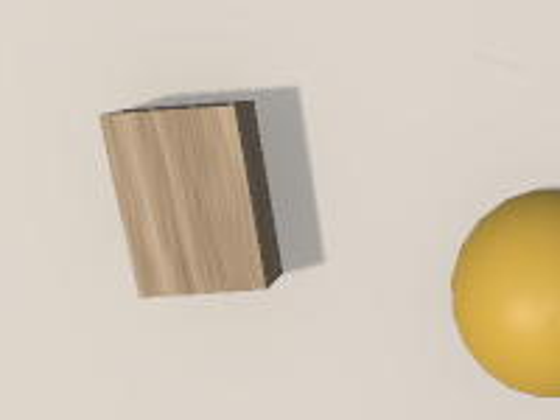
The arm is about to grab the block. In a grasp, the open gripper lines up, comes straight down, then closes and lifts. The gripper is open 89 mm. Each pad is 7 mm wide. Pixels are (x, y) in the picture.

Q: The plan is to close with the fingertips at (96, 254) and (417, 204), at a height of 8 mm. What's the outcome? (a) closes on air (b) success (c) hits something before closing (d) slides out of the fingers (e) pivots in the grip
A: b
